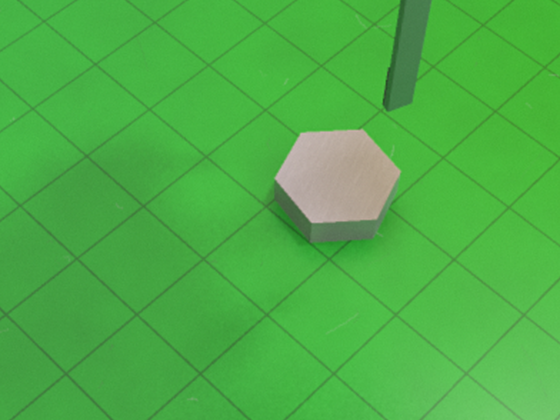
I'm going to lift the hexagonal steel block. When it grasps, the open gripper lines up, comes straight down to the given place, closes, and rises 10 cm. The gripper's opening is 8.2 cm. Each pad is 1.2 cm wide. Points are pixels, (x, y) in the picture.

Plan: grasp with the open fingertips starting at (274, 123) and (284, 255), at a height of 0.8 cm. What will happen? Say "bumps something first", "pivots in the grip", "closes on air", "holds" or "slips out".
slips out
